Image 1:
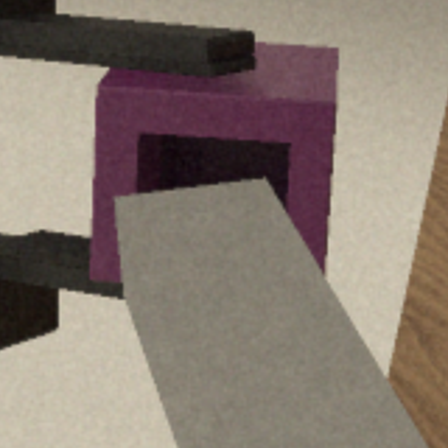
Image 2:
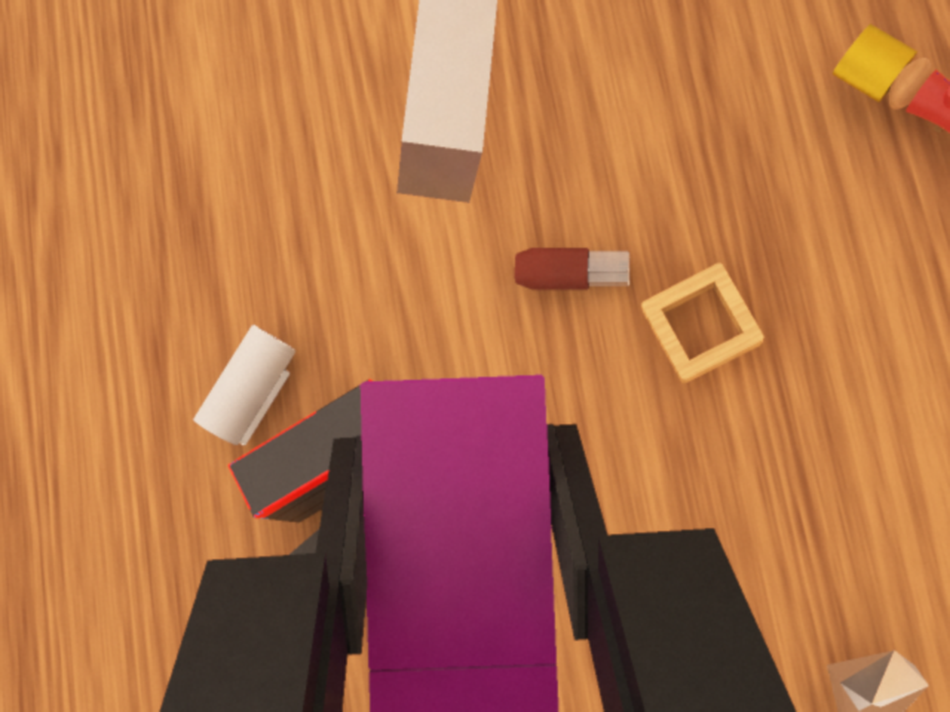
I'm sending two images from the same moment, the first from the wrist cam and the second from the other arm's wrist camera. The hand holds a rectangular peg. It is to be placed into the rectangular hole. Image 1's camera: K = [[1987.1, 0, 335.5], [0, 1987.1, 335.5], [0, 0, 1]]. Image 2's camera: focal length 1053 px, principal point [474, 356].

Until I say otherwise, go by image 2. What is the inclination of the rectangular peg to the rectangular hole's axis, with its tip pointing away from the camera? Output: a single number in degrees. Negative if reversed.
-14

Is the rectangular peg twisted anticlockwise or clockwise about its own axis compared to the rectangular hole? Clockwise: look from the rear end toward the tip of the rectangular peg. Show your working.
Across its tip, its midline runs from [399, 168] to [475, 178]
Matched to the rectangular hole, that would run from [399, 170] to [475, 176]
So it's rolled about 8° anticlockwise
Answer: anticlockwise

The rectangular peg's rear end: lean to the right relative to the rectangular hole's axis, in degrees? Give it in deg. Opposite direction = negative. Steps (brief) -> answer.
Tip at [437, 173]
20 mm back along its center line: [450, 59]
If it were straight, that would be at [432, 43]
The difference has a component of 17.1 px to the right
At about 6.53 px/mm, that's 17.1 / 6.53 = 2.6 mm
Its rear end leans asin(2.6 / 20) = 7° that way, so its tip points to the left
Answer: 7

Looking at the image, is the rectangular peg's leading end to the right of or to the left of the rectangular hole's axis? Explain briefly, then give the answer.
Tip at [437, 173], rectangular hole at [456, 383]
Gap along the axis ≈ 31.5 mm
Pushed straight in, it lands at [444, 384]
Its miss has a component of 11.7 px to the left
Scale that way ≈ 6.8 px/mm
Offset = 11.7 / 6.8 = 1.7 mm
Answer: left
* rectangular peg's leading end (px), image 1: [194, 237]
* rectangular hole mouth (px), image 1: [211, 192]
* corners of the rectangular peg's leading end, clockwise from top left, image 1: [113, 197], [265, 178], [272, 276], [123, 297]
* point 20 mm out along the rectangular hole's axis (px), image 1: [200, 229]
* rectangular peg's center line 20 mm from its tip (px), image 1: [227, 309]
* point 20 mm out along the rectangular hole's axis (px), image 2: [451, 249]
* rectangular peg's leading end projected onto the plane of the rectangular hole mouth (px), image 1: [212, 179]
